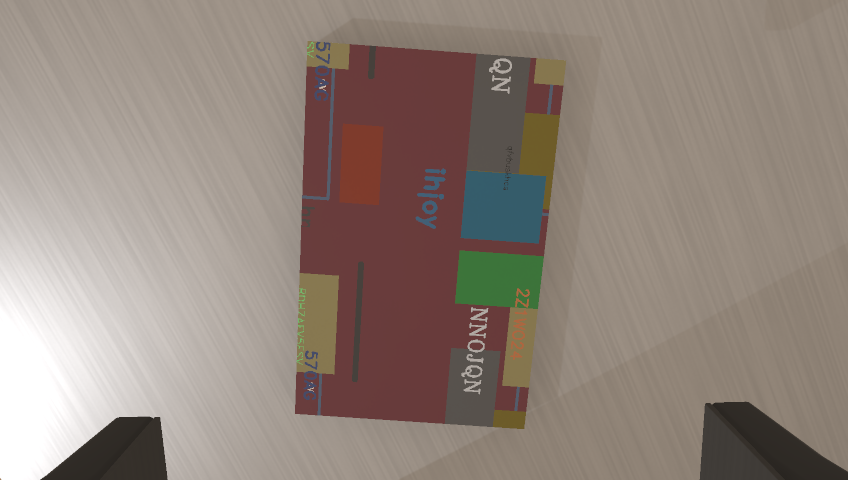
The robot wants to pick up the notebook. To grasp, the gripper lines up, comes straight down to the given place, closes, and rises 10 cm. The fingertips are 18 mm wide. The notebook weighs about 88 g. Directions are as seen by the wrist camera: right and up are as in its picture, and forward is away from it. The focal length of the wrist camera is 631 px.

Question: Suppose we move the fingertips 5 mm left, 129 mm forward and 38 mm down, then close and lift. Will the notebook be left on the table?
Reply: Yes

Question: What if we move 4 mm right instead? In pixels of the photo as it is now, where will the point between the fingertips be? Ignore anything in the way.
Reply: (458, 458)
